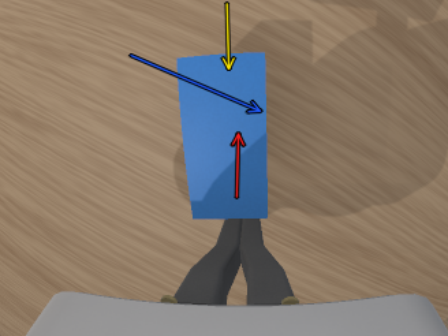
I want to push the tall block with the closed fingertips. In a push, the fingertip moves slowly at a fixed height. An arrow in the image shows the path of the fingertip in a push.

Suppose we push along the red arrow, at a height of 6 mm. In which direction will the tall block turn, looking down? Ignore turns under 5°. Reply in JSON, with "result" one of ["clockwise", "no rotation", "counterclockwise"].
{"result": "no rotation"}
